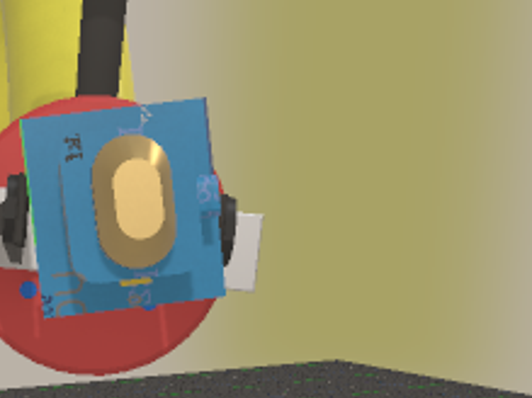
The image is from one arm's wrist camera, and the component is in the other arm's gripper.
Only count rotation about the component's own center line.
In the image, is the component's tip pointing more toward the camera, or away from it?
Toward

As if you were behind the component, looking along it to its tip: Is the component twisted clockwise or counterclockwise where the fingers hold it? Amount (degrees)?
12° clockwise

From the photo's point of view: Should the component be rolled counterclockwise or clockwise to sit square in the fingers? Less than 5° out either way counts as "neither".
Clockwise

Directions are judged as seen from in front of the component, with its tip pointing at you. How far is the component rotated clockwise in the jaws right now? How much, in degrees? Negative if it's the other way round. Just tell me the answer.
-12

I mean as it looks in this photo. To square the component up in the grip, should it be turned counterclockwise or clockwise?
Clockwise
